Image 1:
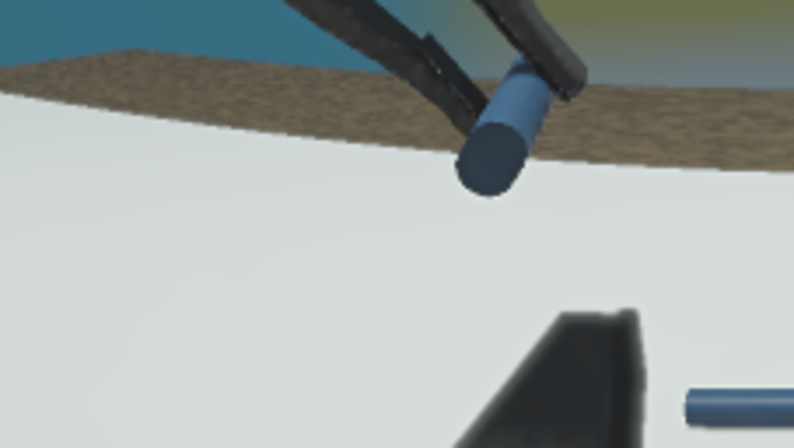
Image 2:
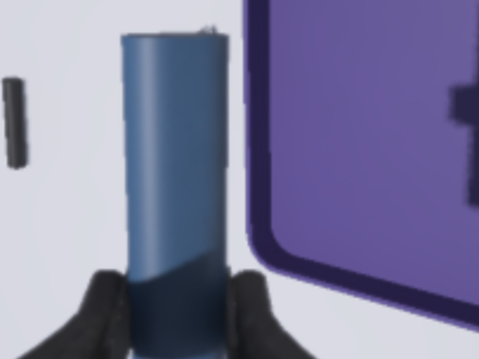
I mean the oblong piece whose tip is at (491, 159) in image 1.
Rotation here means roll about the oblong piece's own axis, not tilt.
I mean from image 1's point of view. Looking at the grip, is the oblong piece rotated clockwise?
no
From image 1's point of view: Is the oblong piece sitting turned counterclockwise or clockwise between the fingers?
counterclockwise
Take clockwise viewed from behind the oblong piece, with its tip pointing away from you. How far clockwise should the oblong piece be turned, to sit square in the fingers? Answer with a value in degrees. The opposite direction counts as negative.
-19
